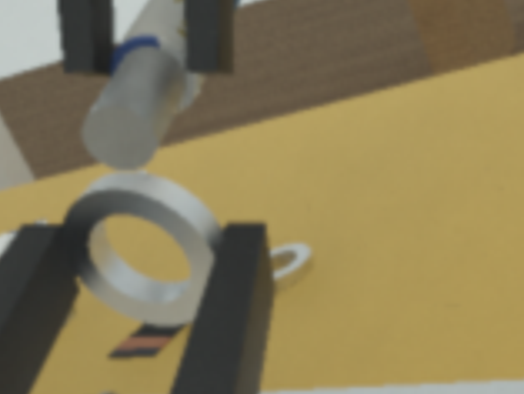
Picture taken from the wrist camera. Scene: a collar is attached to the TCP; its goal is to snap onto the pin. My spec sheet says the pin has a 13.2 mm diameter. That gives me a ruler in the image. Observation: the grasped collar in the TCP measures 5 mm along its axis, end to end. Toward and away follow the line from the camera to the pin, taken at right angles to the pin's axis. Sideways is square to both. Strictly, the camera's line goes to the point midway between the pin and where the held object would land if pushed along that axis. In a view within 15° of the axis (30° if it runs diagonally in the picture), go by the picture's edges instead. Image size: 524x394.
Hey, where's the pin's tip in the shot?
[119, 138]
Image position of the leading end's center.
[154, 240]
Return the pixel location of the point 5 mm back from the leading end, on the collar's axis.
[139, 260]
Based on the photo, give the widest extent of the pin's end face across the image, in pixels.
78
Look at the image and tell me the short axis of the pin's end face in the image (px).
61
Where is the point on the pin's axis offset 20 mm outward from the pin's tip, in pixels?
[85, 200]
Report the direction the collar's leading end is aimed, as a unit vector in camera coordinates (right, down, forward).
[0.23, -0.57, 0.79]
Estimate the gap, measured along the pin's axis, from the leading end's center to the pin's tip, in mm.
31.8
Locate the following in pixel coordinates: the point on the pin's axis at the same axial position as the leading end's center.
[61, 243]
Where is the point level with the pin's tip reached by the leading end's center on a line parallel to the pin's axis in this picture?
[199, 136]
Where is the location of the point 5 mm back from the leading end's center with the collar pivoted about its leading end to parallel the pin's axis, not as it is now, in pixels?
[146, 260]
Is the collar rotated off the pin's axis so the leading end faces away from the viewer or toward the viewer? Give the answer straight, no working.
Toward
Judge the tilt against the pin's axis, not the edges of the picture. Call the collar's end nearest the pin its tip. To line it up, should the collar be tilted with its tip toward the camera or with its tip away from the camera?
Tilt it 7° with its tip away from the camera.
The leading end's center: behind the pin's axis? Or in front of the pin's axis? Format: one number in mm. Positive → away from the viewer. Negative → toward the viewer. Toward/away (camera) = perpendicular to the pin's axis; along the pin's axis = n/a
-7.9
